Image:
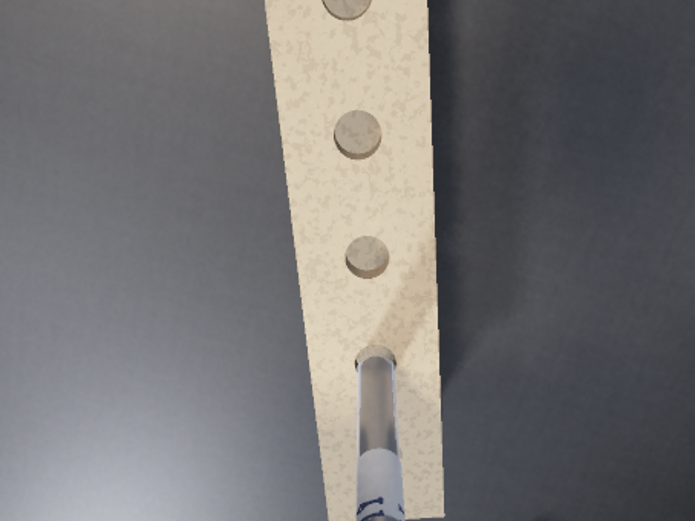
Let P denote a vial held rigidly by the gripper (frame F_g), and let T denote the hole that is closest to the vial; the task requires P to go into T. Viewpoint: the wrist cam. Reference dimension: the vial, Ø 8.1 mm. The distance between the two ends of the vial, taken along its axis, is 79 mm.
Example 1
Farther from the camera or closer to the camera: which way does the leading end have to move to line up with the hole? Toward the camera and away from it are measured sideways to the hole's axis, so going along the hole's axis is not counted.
Closer

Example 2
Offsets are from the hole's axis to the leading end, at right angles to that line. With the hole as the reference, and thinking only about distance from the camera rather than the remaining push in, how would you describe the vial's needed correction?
Closer to the camera

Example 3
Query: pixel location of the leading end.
(375, 367)

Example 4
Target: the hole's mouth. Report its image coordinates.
(375, 363)

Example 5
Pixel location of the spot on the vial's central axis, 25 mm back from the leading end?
(377, 425)

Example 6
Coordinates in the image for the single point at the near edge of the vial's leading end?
(375, 352)

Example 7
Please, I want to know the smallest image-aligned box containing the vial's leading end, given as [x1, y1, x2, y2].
[359, 352, 392, 381]

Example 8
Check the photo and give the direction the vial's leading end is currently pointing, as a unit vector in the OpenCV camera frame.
[-0.01, -0.53, 0.85]

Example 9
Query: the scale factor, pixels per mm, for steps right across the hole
4.6

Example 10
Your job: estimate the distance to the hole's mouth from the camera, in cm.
18.8 cm

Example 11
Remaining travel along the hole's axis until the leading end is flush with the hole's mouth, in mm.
0 mm

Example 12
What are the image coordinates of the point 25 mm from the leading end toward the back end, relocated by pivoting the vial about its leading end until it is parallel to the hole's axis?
(377, 425)

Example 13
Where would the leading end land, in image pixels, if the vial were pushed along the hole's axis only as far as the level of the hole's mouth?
(375, 366)
